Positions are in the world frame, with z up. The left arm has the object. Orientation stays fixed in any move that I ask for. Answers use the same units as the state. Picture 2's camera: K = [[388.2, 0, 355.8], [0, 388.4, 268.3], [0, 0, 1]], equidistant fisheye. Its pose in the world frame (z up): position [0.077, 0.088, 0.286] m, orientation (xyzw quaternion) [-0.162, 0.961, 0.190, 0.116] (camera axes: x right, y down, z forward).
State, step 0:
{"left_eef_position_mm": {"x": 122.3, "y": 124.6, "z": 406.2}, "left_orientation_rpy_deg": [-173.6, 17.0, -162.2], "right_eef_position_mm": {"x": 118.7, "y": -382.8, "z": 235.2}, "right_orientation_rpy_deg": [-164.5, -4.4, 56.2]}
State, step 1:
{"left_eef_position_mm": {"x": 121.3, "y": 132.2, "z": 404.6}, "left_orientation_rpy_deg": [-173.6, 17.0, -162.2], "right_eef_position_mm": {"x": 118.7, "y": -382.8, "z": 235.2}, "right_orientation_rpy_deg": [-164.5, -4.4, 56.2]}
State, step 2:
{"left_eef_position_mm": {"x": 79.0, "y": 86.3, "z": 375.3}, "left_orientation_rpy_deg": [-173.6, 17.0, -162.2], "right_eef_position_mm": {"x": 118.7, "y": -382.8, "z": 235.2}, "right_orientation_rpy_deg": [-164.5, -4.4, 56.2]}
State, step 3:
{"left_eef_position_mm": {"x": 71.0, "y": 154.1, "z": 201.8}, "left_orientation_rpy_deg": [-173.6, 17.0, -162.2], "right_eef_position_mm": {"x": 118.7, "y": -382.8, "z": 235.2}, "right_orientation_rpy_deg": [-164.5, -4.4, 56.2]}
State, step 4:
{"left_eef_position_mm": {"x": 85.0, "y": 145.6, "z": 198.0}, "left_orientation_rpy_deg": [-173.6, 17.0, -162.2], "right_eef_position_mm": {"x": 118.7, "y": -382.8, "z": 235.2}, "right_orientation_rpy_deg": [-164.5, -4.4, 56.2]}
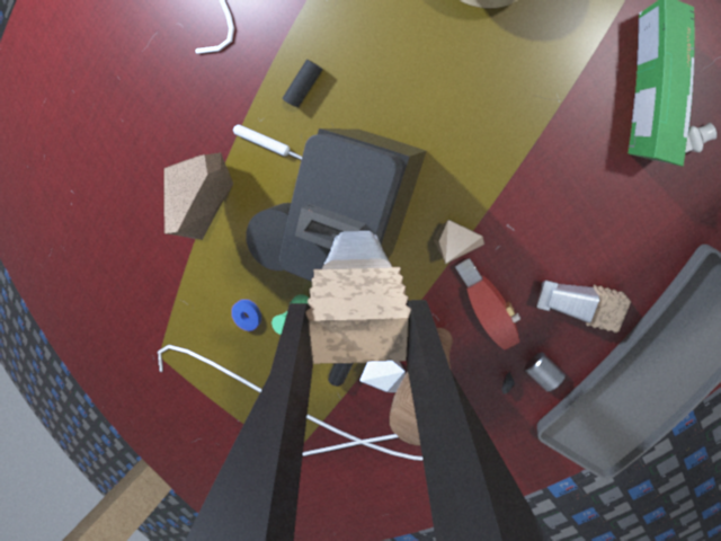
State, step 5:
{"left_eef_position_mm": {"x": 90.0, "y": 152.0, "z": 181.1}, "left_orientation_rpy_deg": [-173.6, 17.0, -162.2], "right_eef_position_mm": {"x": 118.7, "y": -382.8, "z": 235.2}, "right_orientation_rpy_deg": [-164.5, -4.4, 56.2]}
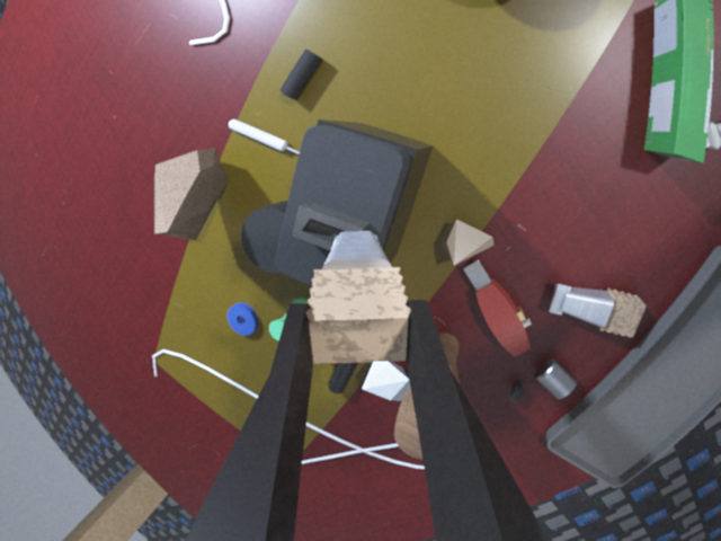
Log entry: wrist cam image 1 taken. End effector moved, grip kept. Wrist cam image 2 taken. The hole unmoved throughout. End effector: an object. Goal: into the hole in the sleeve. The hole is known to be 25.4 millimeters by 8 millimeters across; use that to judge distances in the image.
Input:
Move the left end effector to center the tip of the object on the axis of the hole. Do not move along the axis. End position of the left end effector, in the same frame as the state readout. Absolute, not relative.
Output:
{"x": 106.4, "y": 154.6, "z": 181.1}

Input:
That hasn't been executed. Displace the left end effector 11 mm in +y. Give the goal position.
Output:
{"x": 90.0, "y": 163.0, "z": 181.1}
